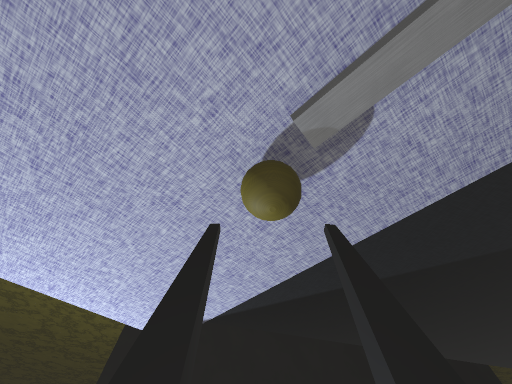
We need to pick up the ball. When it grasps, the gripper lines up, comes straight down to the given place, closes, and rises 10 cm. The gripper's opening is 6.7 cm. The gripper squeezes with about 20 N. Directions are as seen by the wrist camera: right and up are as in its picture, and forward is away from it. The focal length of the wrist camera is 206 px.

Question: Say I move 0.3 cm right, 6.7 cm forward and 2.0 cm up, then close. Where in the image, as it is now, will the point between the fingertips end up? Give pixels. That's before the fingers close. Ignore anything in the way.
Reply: [270, 194]

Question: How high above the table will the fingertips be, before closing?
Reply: 3.6 cm

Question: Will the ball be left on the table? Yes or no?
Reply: No

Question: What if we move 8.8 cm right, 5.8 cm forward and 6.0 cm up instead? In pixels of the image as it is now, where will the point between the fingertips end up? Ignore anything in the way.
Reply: [362, 151]

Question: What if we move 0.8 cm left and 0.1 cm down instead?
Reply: [259, 228]

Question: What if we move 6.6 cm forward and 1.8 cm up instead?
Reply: [266, 196]

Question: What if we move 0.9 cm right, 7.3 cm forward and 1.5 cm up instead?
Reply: [275, 199]

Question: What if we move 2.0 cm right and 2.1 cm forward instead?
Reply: [296, 221]

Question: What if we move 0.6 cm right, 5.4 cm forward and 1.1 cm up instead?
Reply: [274, 204]

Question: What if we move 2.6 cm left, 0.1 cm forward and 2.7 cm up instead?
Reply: [231, 185]

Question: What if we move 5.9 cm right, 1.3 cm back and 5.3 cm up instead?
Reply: [376, 139]
